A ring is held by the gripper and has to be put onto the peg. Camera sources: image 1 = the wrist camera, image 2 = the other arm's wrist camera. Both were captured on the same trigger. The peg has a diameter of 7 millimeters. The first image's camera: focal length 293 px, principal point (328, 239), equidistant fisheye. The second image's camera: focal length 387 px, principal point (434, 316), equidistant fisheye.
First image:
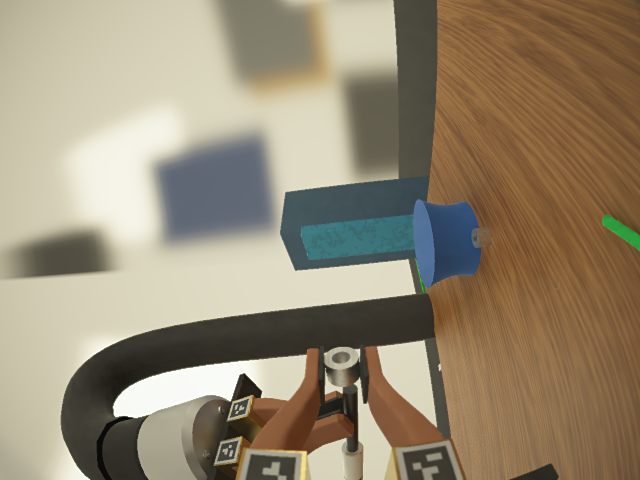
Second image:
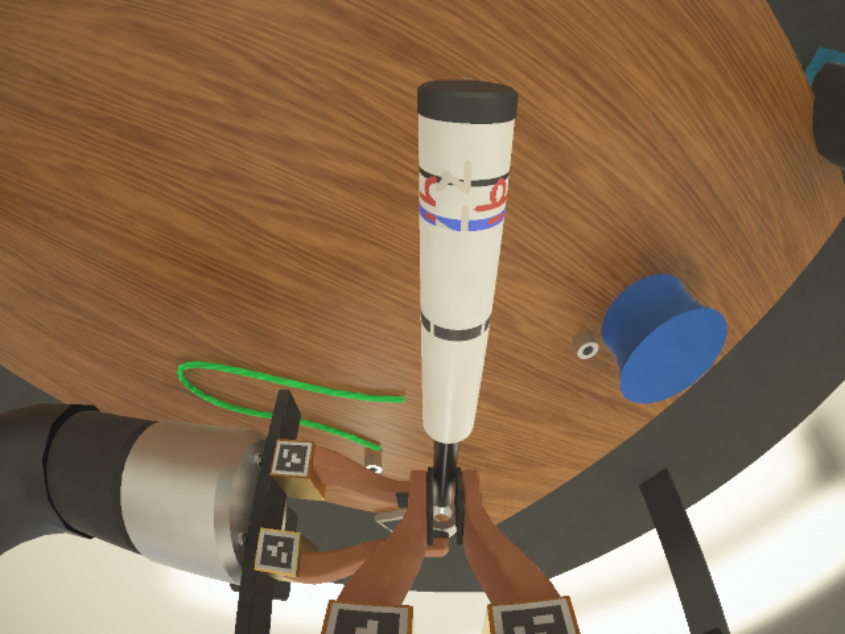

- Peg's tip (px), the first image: (350, 388)
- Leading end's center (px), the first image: (343, 375)
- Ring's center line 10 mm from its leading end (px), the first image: (341, 359)
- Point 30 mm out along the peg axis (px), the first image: (347, 337)
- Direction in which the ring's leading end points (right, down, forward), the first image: [0.13, 0.94, 0.30]
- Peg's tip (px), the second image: (442, 498)
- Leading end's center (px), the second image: (441, 512)
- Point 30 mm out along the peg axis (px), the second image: (440, 522)
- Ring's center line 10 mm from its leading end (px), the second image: (441, 521)
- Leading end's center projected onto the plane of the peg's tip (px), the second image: (442, 505)
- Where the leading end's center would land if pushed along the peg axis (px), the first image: (344, 389)

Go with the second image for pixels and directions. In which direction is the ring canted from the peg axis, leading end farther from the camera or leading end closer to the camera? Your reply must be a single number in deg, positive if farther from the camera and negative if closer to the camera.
3

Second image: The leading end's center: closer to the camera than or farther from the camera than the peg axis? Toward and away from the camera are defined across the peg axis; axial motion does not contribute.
Closer

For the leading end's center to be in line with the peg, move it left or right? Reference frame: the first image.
Right

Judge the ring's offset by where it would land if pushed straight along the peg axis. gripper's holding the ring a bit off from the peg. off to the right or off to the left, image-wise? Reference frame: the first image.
to the left
